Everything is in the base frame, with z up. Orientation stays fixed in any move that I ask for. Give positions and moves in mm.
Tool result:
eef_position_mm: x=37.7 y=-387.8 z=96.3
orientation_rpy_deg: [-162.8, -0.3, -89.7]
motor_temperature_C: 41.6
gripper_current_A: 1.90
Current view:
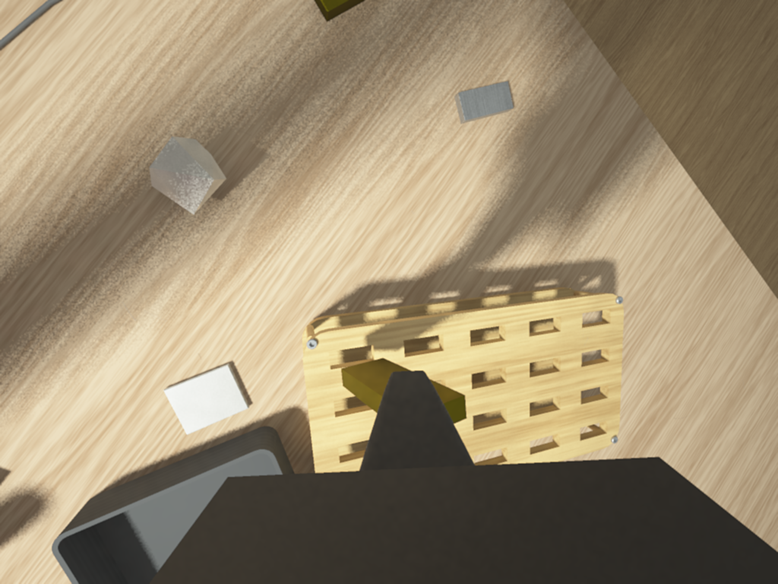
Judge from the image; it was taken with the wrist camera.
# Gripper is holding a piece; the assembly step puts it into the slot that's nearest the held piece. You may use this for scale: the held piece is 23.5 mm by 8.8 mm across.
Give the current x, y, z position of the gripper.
x=37.7 y=-387.8 z=96.3

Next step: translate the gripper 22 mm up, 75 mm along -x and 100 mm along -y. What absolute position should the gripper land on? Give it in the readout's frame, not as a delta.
x=-37.3 y=-487.8 z=118.3
